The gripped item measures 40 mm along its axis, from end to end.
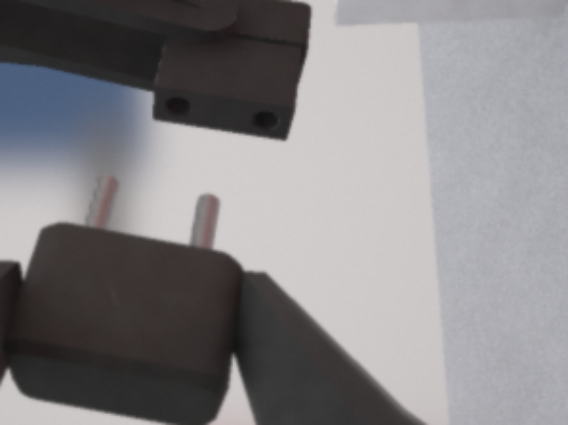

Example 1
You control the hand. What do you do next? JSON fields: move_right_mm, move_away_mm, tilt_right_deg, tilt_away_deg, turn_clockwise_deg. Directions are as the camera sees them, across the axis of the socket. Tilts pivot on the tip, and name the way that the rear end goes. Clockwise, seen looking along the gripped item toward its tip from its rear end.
{"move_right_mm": 9.5, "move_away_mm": 7.6, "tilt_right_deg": 0, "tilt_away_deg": 3, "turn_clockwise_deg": -2}
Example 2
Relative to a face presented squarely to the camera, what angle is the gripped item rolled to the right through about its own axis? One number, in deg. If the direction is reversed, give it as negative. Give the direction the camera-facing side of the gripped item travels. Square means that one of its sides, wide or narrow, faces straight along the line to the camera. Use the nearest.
-4
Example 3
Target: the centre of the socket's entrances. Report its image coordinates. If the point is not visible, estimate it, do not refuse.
[221, 114]
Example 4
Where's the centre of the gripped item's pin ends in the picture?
[159, 189]
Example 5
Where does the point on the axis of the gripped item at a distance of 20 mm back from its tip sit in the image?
[137, 282]
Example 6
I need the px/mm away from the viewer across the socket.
3.0
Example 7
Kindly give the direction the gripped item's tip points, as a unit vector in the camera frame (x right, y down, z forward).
[0.15, -0.80, 0.58]
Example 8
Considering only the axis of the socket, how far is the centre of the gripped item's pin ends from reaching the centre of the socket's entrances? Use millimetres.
27 mm
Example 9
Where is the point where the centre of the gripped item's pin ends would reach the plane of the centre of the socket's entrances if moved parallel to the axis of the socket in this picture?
[182, 82]
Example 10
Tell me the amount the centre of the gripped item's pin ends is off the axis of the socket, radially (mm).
12 mm
